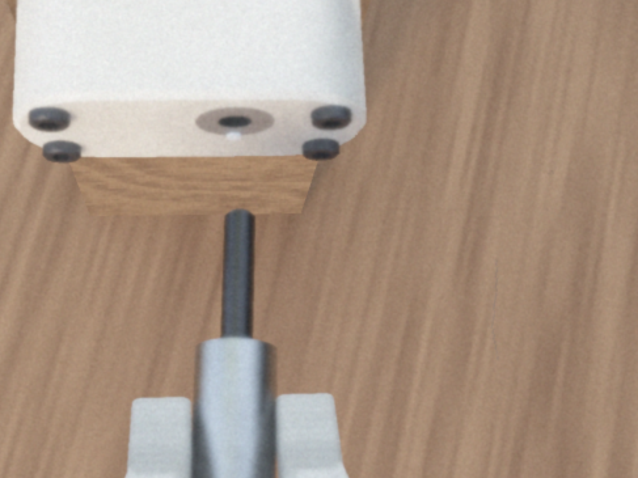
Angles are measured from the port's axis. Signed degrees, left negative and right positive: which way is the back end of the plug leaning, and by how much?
-3°
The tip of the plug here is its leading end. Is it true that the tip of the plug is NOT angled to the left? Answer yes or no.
yes
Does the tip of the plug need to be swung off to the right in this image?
No.
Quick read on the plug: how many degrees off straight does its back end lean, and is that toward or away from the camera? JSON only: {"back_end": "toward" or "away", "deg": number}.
{"back_end": "toward", "deg": 7}
